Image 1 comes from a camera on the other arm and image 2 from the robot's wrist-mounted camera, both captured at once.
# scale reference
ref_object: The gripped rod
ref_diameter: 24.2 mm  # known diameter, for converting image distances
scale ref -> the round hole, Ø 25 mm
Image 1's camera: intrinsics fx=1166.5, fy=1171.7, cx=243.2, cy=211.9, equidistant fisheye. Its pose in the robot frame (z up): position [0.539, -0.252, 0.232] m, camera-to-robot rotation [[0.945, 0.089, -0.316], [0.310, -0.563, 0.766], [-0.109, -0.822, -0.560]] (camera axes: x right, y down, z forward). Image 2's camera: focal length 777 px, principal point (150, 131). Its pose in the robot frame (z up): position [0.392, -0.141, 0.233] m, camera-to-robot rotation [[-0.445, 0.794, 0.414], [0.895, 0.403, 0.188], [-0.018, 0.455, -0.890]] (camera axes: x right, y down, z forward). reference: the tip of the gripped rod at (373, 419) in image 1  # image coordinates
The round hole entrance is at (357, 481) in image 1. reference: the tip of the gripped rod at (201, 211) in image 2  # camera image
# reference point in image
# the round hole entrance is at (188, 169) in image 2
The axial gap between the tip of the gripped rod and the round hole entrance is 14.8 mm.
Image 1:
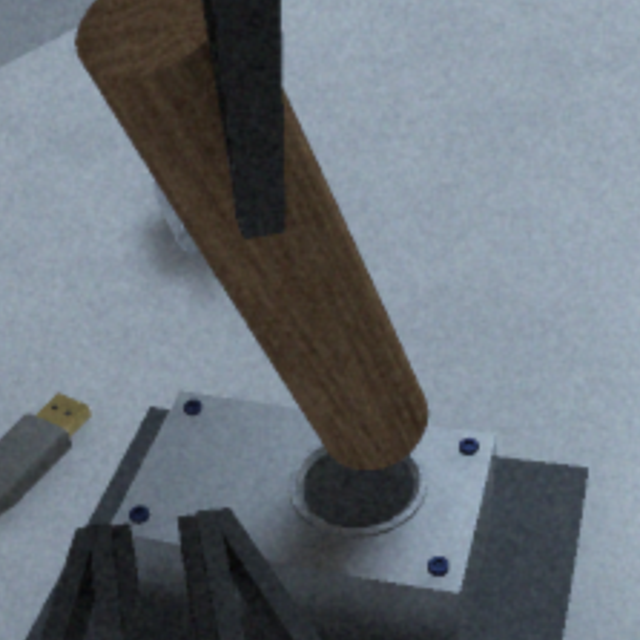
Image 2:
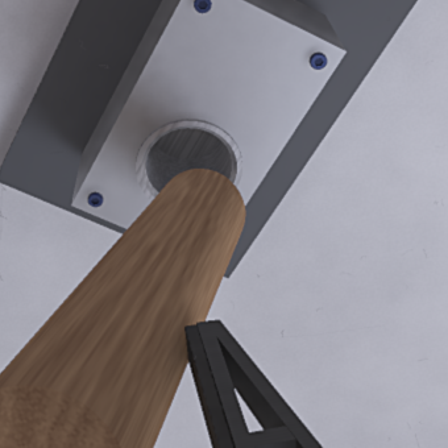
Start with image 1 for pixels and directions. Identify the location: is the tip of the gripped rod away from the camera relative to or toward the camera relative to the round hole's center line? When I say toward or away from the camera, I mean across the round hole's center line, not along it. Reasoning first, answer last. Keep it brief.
Image 1: leading end at (373, 419), round hole at (357, 481)
Image 2: leading end at (201, 211), round hole at (188, 169)
Let g be the gap along the axis, d the offset away from image 1's camera, and s the offset to the right in image 1
s ≈ 4.3 mm
In image 1 it looks 12.9 mm out along the axis: 0.67 g + 0.74 d - 0.01 s = 12.9
In image 2 it looks 2.8 mm across the axis (right is positive): 0.97 d - 0.25 s = 2.8
Solving: g = 14.9 mm, d = 4.0 mm
Answer: Away

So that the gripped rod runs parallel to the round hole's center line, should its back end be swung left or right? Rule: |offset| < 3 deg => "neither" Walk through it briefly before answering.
Leading end at (373, 419)
50 mm back along its center line: (304, 291)
If it were straight, that would be at (363, 230)
The difference has a component of 62.2 px left
At about 5.4 px/mm, that's 62.2 / 5.4 = 11.5 mm
Its back end leans asin(11.5 / 50) = 13° that way, so its leading end points right
Answer: Right

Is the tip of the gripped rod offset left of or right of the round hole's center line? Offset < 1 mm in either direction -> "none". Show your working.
Leading end at (373, 419), round hole at (357, 481)
Gap along the axis ≈ 14.8 mm
Pushed straight in, it lands at (376, 466)
Its miss has a component of 19.2 px right
Scale that way ≈ 4.49 px/mm
Offset = 19.2 / 4.49 = 4.3 mm
Answer: Right

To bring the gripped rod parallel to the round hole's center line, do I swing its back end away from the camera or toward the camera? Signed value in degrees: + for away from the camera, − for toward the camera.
16

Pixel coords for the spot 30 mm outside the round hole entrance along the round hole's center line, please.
(351, 382)

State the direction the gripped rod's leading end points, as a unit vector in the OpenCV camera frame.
[0.34, 0.60, 0.72]

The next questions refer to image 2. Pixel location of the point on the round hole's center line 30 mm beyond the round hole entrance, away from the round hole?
(192, 227)

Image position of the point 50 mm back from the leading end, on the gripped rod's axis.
(160, 277)

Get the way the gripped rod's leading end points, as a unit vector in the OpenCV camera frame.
[0.24, -0.18, 0.96]

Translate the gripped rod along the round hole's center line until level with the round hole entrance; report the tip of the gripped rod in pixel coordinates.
(199, 183)

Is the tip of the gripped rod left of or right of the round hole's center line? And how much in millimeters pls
Right, 2.7 mm

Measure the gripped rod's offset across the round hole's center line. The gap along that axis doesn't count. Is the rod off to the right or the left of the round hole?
It's off to the right.

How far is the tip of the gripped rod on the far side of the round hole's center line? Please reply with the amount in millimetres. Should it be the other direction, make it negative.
5.2

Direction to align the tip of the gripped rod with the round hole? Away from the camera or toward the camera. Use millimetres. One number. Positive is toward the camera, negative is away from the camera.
5.2
